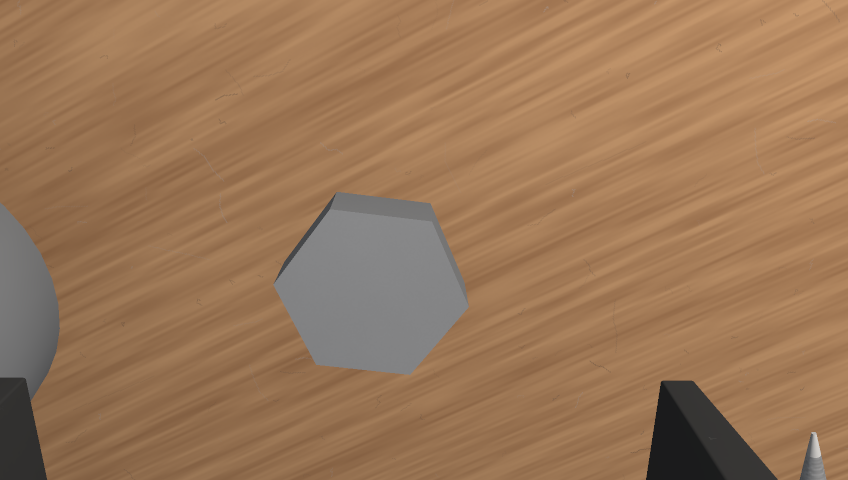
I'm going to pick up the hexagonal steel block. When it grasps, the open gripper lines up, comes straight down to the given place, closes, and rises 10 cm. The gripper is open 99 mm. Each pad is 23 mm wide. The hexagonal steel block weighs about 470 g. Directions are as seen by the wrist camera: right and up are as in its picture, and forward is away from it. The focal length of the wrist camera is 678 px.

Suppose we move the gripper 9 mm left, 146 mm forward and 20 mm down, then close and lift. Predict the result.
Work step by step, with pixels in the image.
Open fingertips: [236, 377] and [498, 378]
Their height above the table: 9 mm
Way in: clear.
The fingers overlap it by 12 mm from their tips.
They only catch its edge, so the first finger pushes it aside.
Answer: A finger catches its edge, and pushes it aside.

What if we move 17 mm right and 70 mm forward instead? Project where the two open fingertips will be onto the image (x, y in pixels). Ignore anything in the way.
[255, 360] and [627, 362]
